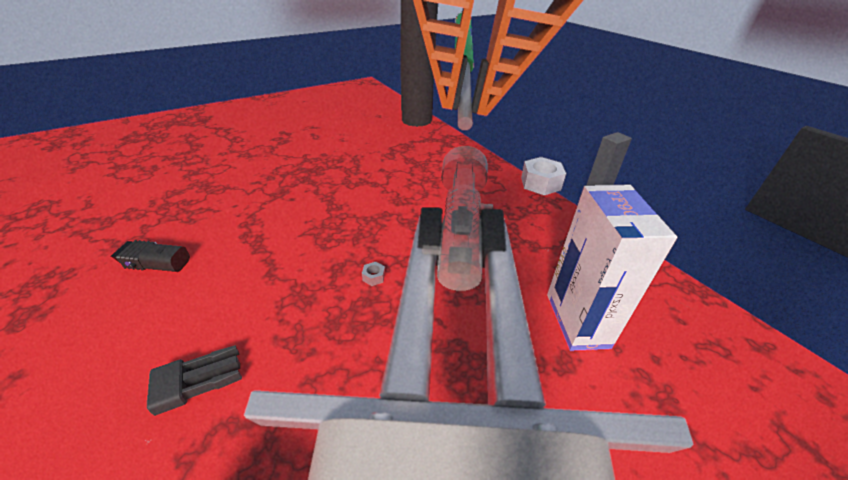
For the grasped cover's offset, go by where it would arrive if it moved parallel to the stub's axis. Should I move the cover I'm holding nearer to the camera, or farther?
I should move it nearer.
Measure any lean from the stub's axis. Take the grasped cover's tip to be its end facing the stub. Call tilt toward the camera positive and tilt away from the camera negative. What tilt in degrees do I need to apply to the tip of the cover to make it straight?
+2°
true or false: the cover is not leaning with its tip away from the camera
false
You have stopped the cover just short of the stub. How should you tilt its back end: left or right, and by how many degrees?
Right, 2°
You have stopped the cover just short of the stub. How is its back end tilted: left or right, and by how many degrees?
Left, 2°
